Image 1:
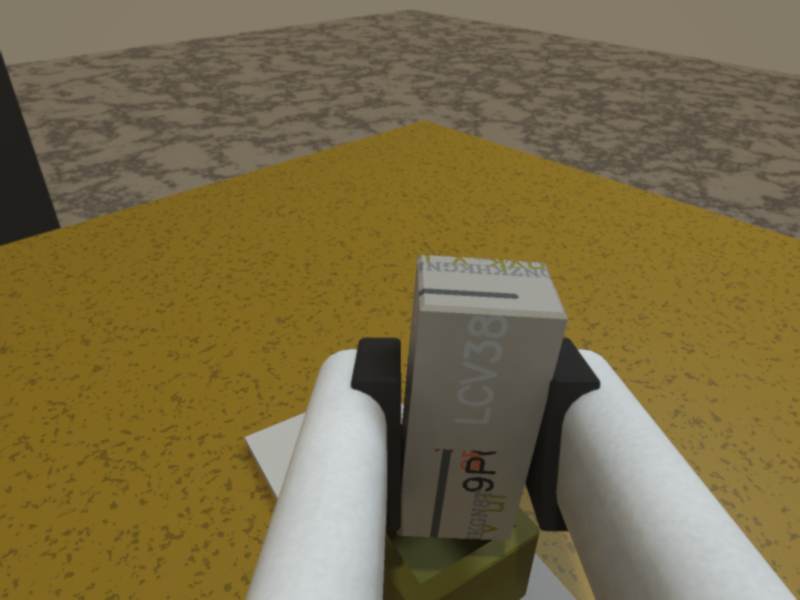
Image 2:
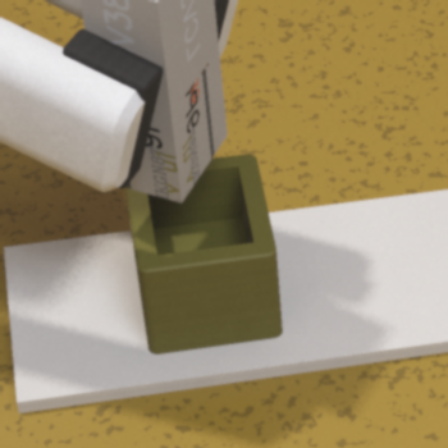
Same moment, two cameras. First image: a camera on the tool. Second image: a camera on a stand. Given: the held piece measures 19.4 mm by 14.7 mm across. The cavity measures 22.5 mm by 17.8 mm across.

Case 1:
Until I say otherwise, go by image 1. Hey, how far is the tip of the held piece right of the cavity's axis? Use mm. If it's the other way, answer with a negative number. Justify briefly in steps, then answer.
Lower end at (450,504), cavity at (442,518)
Gap along the axis ≈ 10.8 mm
Pushed straight in, it lands at (447,540)
Its miss has a component of 6.1 px right
Scale that way ≈ 5.15 px/mm
Offset = 6.1 / 5.15 = 1.2 mm
Answer: 1.2
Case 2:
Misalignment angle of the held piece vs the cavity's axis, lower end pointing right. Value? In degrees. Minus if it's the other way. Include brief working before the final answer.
Lower end at (450,504)
30 mm back along its center line: (471,377)
If it were straight, that would be at (461,380)
The difference has a component of 10.5 px right
At about 6.51 px/mm, that's 10.5 / 6.51 = 1.6 mm
Its tail end leans asin(1.6 / 30) = 3° that way, so its lower end points left
Answer: -3
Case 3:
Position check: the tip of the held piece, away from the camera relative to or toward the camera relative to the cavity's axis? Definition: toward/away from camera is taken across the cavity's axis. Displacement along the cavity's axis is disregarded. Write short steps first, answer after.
Image 1: lower end at (450,504), cavity at (442,518)
Image 2: lower end at (168,161), cavity at (198,209)
Let g be the gap along the axis, d the offset away from image 1's camera, and s the offset to the right in image 1
s ≈ 1.2 mm
In image 1 it looks 2.6 mm out along the axis: 0.59 g + 0.81 d - 0.01 s = 2.6
In image 2 it looks 9.4 mm out along the axis: 0.76 g - 0.39 d - 0.52 s = 9.4
Solving: g = 10.8 mm, d = -4.6 mm
Answer: toward
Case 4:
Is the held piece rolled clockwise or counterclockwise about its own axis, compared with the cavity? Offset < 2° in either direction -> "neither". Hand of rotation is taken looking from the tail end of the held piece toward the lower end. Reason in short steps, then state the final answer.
Across its lower end, its midline runs from (400,502) to (500,507)
Matched to the cavity, that would run from (408,525) to (489,485)
So it's rolled about 32° clockwise
Answer: clockwise
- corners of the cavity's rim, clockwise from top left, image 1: (371,511), (461,465), (515,526), (420,583)
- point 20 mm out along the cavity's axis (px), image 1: (448,449)
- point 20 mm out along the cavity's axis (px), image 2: (189,126)
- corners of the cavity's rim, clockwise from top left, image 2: (144,178), (238,166), (254,242), (157,255)
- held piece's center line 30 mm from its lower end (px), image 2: (153,35)
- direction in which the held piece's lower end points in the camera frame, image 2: [-0.03, 0.69, 0.73]
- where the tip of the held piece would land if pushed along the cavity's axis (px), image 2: (174,205)
